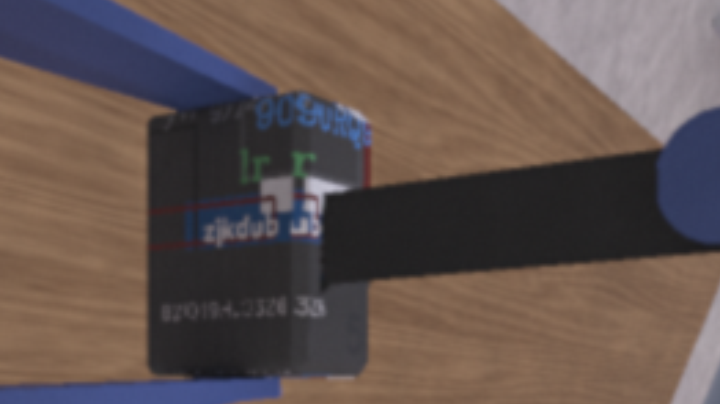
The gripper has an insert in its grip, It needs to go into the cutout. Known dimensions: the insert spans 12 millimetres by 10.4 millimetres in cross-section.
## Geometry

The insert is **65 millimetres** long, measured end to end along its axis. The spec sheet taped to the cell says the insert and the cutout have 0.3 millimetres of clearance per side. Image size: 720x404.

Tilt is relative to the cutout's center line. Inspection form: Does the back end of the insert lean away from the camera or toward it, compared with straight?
The back end leans 2° away from the camera.
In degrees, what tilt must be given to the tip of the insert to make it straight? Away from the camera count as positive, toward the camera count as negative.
+2°
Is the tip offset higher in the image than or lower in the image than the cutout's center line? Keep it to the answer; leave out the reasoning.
Higher
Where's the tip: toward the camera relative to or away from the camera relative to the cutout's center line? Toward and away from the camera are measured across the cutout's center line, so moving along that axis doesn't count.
Toward
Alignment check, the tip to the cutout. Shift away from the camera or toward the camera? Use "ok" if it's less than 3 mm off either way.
Away
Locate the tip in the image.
(336,242)
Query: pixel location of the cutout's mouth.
(335,252)
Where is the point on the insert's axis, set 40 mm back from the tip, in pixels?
(630,211)
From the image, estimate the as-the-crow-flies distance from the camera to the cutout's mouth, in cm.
18.5 cm
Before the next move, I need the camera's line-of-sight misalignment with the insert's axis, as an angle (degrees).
59°
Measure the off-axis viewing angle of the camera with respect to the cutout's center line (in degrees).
57°
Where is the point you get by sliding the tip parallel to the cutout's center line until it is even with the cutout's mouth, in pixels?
(280,246)
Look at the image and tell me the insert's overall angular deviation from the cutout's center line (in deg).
2°
